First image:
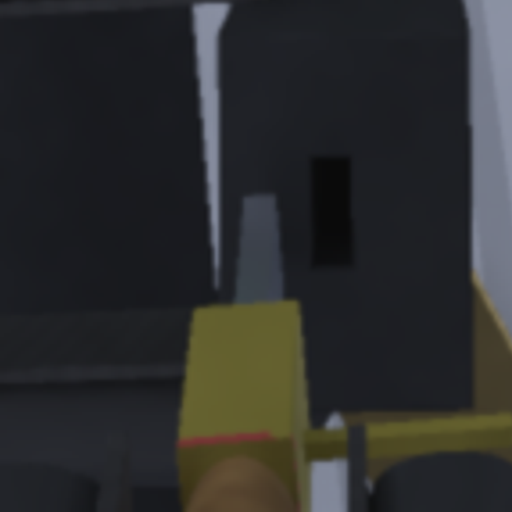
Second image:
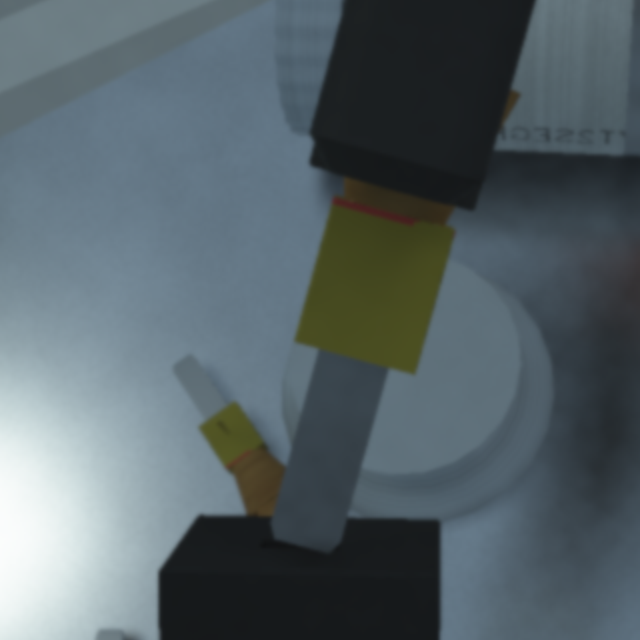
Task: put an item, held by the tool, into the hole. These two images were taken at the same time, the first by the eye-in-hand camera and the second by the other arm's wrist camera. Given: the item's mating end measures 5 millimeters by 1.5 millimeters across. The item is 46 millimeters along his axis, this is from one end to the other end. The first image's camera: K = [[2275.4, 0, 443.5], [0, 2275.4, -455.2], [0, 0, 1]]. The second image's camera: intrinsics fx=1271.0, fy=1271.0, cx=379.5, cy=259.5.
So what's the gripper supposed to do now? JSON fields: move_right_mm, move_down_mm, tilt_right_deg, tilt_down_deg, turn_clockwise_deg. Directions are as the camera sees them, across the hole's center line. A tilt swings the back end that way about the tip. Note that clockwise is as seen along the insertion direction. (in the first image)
{"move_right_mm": 3.4, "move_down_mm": -0.6, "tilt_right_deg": -1, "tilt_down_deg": -15, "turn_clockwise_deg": 3}
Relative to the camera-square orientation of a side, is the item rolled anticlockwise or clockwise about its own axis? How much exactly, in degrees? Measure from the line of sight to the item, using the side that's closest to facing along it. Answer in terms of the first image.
Anticlockwise, 8°
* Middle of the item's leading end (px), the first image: (264, 230)
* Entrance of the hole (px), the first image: (331, 213)
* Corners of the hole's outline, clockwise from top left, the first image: (310, 159), (351, 158), (352, 267), (311, 268)
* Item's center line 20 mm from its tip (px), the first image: (247, 473)
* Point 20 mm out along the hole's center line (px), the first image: (319, 329)
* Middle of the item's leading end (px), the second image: (302, 543)
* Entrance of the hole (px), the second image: (300, 543)
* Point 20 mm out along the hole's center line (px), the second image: (299, 269)
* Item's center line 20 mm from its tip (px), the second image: (378, 269)
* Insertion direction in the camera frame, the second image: [0.00, 1.00, 0.09]
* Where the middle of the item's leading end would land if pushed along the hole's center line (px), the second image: (302, 558)
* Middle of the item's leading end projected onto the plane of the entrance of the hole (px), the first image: (265, 225)
